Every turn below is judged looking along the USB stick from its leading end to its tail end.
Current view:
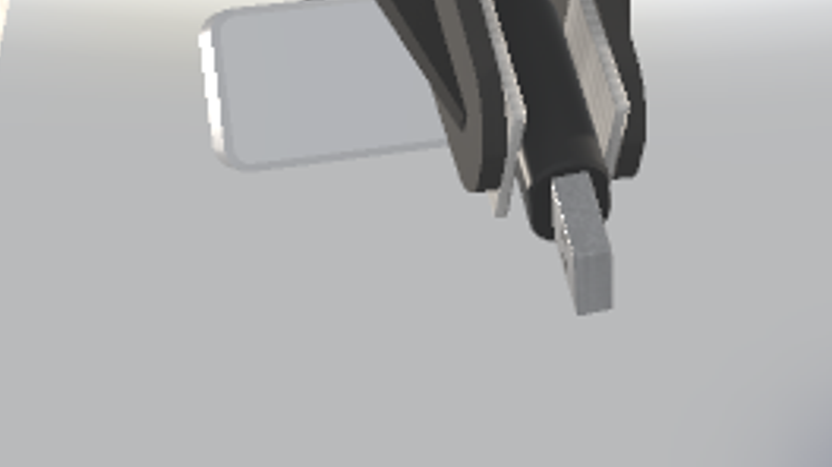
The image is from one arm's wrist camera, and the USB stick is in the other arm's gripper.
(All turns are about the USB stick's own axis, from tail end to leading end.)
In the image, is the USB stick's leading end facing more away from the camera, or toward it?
Toward

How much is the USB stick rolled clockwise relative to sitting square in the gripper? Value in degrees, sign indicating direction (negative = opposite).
-10
